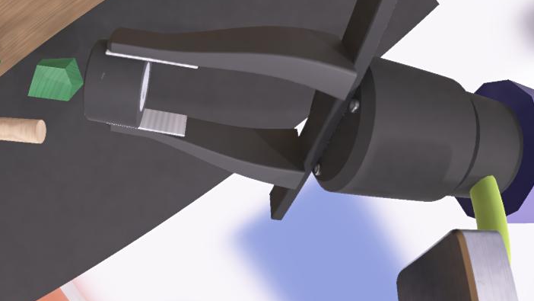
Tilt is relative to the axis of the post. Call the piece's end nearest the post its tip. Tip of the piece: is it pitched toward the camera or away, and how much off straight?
Toward, 5°

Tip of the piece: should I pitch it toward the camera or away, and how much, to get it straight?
Away, 5°

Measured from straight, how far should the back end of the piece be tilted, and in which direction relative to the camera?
5°, toward the camera

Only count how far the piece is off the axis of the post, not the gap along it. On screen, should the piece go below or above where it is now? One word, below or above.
below

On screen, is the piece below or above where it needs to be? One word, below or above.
above

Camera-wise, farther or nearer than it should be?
Farther

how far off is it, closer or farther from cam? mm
farther, 25.4 mm

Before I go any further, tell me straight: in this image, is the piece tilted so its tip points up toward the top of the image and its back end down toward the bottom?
Yes

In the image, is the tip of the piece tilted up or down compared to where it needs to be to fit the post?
up
